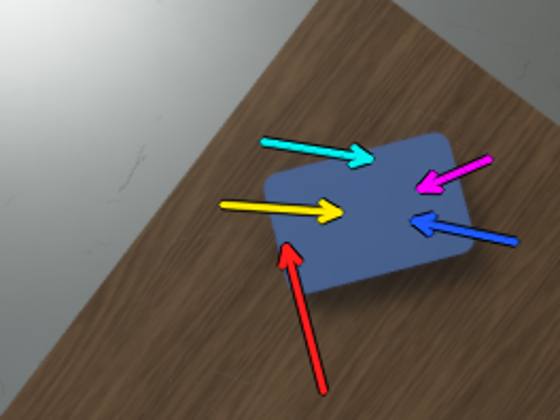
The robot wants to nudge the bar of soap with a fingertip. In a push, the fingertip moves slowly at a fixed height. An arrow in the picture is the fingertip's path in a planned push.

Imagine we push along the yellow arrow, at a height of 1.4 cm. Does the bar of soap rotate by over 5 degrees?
No
